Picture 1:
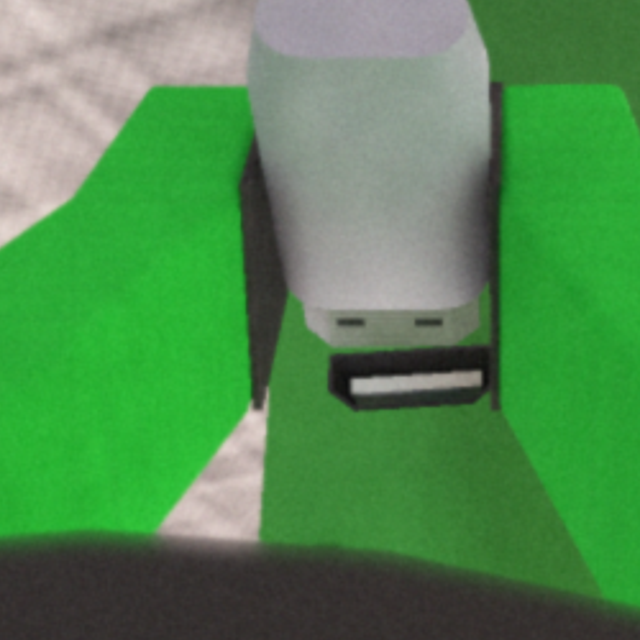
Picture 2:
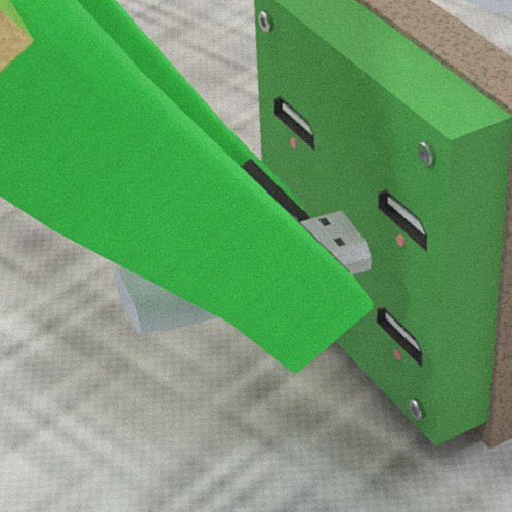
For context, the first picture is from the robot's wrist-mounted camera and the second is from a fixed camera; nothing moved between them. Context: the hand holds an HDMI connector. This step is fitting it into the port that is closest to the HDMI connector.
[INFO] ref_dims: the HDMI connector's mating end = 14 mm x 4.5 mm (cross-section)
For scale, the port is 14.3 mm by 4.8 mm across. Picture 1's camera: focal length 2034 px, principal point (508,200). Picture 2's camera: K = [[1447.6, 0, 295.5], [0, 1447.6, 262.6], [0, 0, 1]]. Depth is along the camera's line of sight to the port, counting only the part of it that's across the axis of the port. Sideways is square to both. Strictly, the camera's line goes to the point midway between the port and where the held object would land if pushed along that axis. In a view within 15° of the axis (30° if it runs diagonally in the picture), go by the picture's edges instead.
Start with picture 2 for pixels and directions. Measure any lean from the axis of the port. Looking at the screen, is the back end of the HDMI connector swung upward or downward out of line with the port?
upward

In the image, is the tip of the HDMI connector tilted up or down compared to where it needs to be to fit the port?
down
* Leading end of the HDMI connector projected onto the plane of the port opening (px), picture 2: (402,216)
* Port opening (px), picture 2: (402,216)
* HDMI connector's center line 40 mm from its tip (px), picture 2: (135,298)
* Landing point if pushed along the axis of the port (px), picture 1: (415,377)

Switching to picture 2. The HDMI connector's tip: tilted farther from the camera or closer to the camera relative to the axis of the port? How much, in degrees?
Closer, 6°

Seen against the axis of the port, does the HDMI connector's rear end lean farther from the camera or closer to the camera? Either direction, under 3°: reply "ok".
Farther
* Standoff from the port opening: 9.9 mm
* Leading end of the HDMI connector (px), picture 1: (393,323)
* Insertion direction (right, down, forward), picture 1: [0.14, 0.52, 0.84]
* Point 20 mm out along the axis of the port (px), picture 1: (368,261)
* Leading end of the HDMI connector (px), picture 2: (354,235)
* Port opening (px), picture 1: (414,378)
